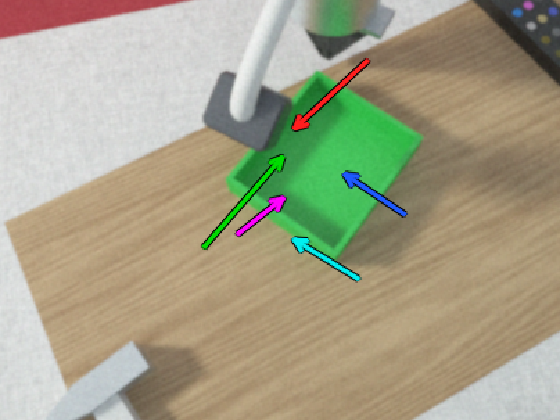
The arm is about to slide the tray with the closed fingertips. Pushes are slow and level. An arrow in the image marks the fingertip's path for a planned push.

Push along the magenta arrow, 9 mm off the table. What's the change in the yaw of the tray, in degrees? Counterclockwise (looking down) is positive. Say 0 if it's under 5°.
0
